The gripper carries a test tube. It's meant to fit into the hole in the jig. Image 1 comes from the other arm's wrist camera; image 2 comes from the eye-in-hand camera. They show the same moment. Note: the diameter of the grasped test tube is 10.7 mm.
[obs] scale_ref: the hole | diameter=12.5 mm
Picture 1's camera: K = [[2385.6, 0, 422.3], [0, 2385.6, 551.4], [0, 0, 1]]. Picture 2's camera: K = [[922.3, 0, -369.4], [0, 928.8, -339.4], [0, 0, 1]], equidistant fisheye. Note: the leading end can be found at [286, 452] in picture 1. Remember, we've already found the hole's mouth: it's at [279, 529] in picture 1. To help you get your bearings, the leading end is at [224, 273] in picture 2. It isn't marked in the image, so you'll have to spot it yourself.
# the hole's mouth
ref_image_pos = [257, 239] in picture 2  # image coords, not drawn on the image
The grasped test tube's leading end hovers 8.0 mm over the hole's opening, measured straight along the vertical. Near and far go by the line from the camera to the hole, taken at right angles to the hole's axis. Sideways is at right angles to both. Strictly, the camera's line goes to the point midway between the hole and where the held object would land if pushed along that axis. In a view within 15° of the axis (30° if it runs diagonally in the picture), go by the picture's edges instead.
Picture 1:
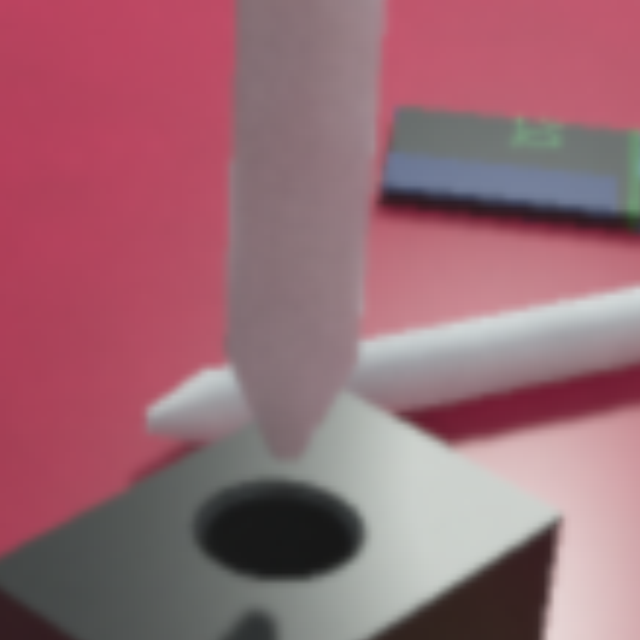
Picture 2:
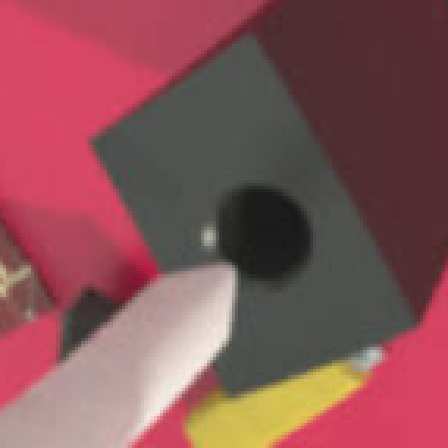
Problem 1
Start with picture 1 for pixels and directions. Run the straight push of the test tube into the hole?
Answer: Yes. It's lined up and straight, so guide it straight in.
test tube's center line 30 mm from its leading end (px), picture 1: [304, 115]
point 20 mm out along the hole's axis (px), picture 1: [290, 322]
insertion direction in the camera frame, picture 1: [-0.08, 0.80, 0.59]
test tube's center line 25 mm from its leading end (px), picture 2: [98, 400]
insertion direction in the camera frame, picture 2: [0.86, -0.01, 0.51]
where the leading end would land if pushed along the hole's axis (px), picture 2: [254, 240]
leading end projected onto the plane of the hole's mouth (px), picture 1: [282, 531]
